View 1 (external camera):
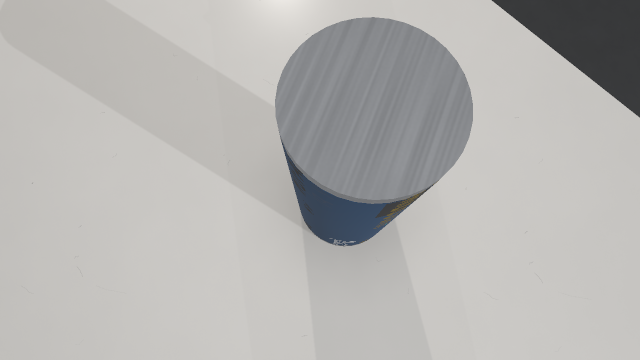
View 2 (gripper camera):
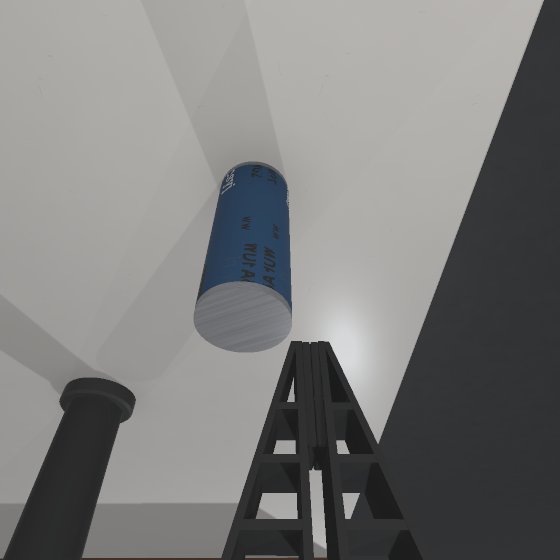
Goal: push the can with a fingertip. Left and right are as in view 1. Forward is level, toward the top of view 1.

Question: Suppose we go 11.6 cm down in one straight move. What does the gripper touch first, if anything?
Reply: Nothing
